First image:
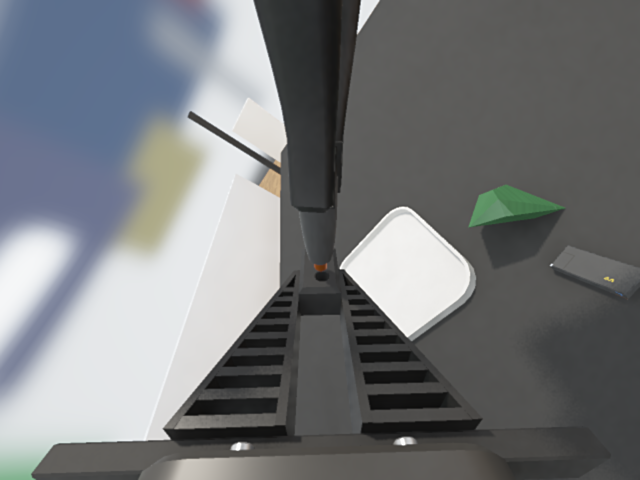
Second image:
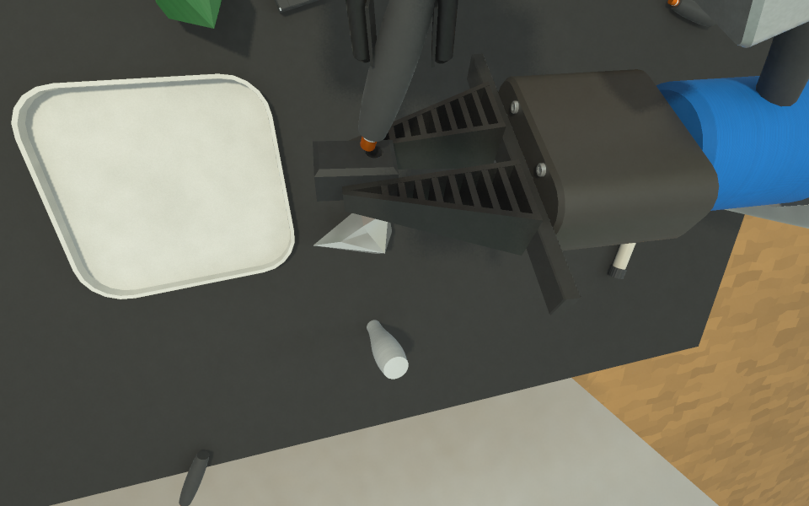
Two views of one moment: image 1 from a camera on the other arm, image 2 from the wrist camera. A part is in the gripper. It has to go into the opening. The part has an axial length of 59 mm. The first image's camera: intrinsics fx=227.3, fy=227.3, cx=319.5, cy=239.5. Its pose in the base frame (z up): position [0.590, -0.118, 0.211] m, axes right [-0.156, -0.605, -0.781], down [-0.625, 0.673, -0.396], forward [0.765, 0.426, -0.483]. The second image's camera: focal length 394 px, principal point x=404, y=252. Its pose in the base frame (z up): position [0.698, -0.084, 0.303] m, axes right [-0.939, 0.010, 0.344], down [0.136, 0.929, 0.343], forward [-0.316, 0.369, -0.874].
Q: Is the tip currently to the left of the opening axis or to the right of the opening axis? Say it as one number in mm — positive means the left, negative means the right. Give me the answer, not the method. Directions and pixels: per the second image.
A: +2.5
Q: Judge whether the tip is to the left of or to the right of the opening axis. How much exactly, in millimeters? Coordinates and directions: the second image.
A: left, 2.5 mm
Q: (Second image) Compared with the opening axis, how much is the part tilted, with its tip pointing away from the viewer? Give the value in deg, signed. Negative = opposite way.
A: 0
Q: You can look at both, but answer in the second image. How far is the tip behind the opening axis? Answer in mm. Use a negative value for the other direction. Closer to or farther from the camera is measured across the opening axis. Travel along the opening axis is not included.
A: -0.9
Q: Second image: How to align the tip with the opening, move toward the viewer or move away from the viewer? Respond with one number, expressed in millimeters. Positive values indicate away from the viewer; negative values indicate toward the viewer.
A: +0.9
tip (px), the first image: x=320, y=266
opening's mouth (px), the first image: x=322, y=276
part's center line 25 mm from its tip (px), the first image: x=318, y=223
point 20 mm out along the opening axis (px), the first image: x=321, y=238
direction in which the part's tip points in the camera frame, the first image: [0.03, 0.71, 0.71]
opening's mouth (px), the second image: x=373, y=151
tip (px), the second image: x=367, y=145
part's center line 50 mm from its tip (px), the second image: x=409, y=11
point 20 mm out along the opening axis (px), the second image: x=376, y=107
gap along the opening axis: 3.3 mm
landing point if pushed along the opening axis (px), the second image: x=367, y=152
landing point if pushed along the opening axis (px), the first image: x=320, y=272
